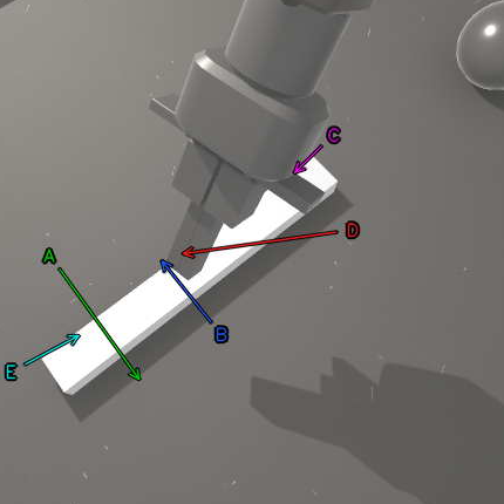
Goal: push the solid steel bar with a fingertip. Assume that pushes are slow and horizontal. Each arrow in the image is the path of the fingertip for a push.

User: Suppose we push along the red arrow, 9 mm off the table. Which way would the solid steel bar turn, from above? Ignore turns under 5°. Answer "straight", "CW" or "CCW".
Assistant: CCW
